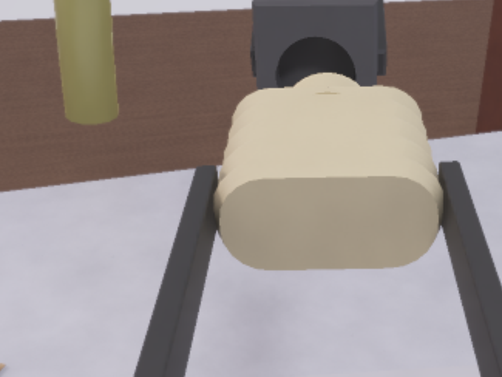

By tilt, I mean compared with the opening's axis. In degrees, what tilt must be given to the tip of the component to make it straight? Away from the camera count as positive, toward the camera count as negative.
+5°

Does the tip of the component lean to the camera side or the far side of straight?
It leans to the camera side, by 5°.

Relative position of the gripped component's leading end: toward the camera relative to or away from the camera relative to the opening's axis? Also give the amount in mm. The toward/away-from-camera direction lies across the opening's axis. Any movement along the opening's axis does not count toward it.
Away, 0.5 mm

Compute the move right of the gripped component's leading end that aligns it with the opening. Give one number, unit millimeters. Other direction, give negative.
-3.5

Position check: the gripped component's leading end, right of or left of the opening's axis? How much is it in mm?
Right, 3.5 mm

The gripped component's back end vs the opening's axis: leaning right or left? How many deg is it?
Right, 1 degree
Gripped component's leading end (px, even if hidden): [327, 113]
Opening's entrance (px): [315, 77]
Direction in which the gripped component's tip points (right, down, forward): [-0.02, -0.52, 0.85]
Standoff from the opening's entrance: 29.8 mm
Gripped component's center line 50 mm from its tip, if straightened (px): [323, 199]
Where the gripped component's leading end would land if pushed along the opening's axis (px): [328, 79]
